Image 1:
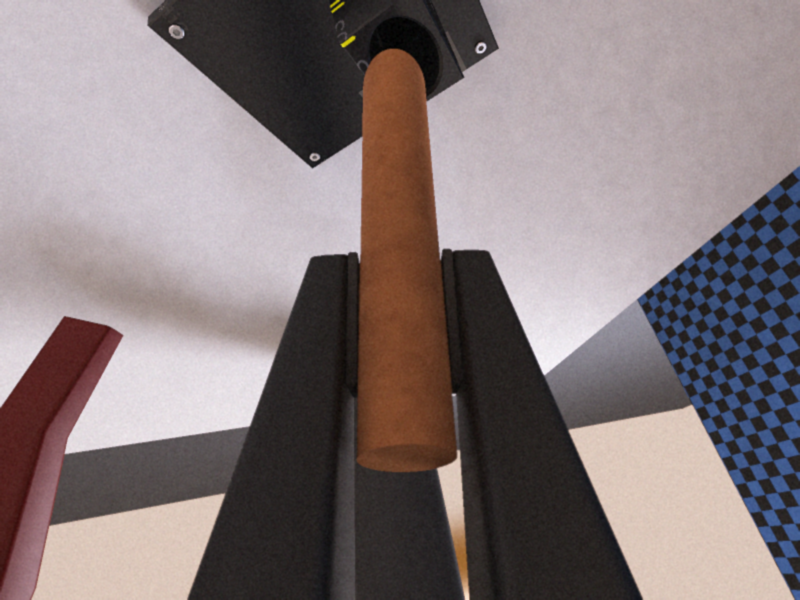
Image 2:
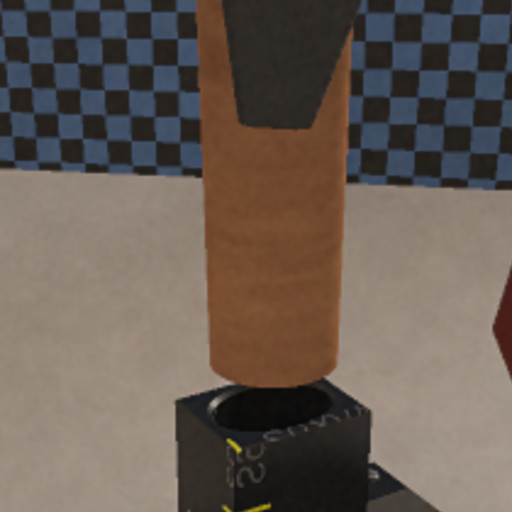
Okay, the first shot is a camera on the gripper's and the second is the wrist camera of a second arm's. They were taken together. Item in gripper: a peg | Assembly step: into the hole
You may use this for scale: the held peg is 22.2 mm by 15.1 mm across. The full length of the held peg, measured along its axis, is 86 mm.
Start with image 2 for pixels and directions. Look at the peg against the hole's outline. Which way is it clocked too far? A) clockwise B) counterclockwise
A
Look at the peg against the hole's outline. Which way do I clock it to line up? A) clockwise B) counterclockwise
B
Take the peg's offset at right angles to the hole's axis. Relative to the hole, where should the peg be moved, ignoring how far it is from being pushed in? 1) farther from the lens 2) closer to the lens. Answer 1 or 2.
1
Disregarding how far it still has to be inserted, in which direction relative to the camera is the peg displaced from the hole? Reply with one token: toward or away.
toward
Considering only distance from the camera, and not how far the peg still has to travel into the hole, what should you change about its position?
Move it farther from the camera
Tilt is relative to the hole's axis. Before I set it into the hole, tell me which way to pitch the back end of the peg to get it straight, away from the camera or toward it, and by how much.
Away from the camera by 10°
